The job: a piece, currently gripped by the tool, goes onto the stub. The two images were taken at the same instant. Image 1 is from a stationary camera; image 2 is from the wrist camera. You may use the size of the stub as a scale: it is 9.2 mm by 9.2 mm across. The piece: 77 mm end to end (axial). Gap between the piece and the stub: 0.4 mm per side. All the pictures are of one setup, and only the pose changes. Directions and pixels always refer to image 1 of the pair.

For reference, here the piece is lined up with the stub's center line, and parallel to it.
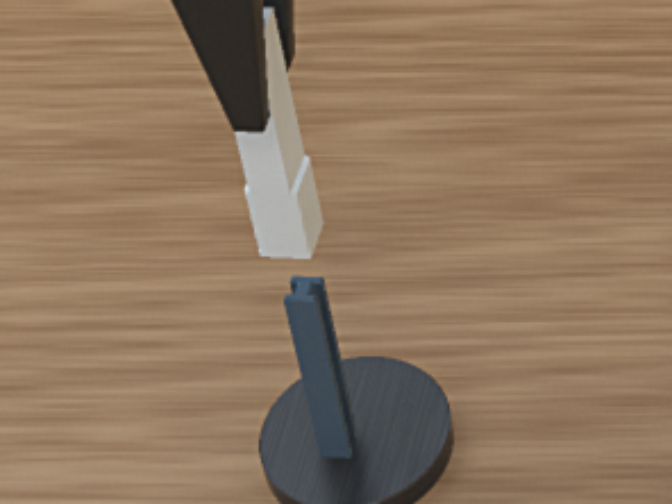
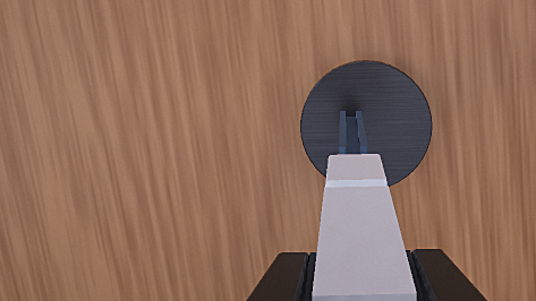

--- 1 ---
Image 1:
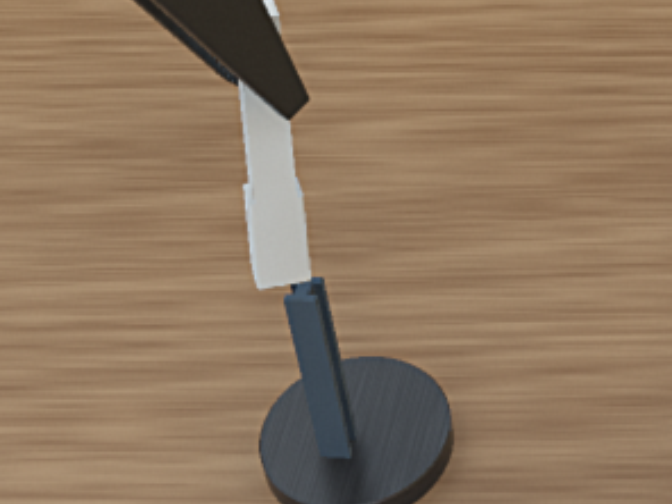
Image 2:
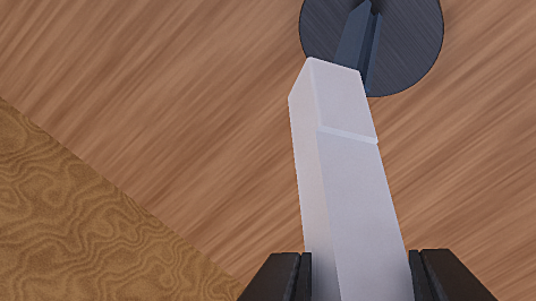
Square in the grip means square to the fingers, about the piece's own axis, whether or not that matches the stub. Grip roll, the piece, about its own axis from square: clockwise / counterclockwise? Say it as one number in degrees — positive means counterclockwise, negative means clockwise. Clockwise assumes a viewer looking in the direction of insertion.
-26
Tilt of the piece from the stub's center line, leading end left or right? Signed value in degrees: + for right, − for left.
-6
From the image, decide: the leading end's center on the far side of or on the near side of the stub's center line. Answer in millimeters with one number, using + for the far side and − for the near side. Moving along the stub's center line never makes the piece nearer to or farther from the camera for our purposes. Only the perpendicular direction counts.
-7.4
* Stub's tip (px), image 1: (303, 287)
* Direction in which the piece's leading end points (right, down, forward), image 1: [0.04, 0.96, 0.28]

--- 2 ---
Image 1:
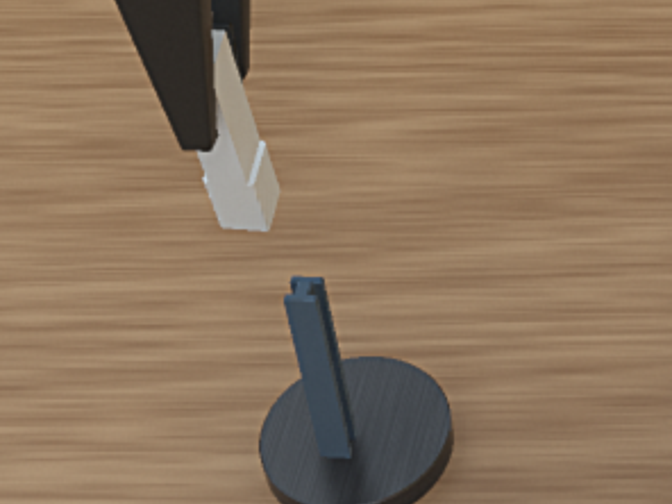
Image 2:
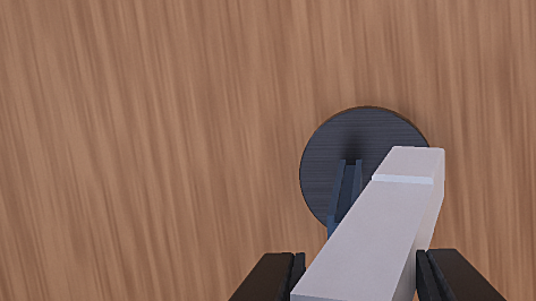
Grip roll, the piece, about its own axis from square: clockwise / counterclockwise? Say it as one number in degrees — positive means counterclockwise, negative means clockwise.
0
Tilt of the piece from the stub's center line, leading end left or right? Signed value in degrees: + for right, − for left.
+3
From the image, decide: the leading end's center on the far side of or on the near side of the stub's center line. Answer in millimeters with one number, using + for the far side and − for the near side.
+28.2
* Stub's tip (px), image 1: (303, 287)
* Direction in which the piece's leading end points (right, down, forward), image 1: [0.01, 0.64, 0.77]

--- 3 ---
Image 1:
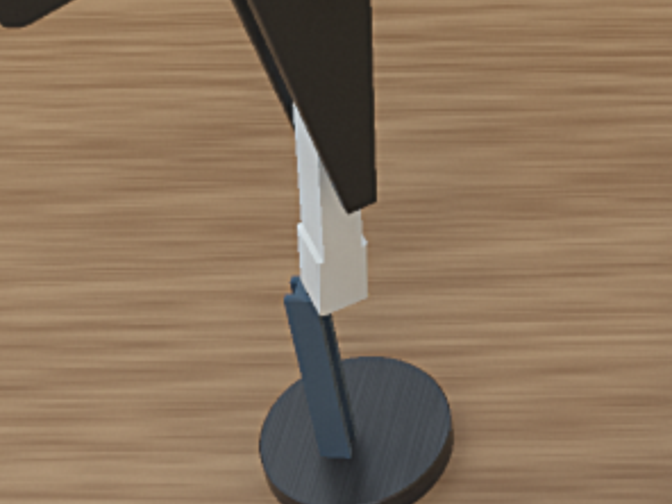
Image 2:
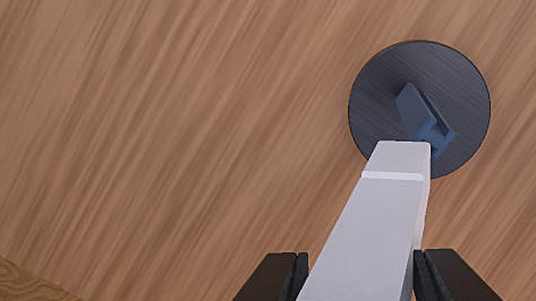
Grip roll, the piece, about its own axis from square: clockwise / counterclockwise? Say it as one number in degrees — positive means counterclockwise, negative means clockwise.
0
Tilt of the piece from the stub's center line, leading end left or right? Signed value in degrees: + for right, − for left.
-5
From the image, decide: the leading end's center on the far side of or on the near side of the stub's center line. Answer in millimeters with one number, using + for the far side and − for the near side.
-6.9
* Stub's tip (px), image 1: (303, 287)
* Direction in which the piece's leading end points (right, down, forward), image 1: [-0.10, 0.71, 0.70]

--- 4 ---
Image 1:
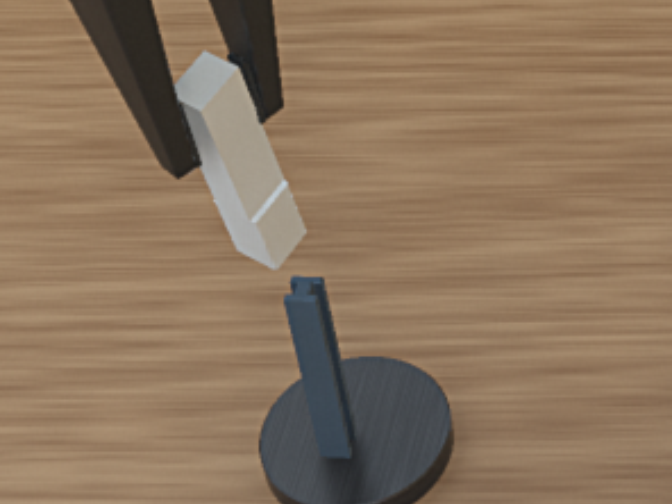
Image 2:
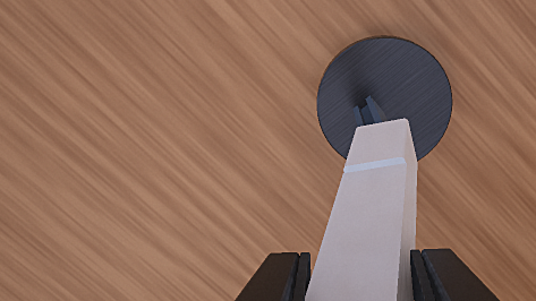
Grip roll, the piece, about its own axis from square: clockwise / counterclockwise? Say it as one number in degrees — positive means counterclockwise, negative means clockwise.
+13
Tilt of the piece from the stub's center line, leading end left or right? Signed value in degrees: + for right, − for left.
+6
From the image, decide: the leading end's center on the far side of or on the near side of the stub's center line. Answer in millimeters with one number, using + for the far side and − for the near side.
+6.4
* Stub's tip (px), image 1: (303, 287)
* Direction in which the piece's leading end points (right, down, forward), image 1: [0.07, 0.65, 0.76]
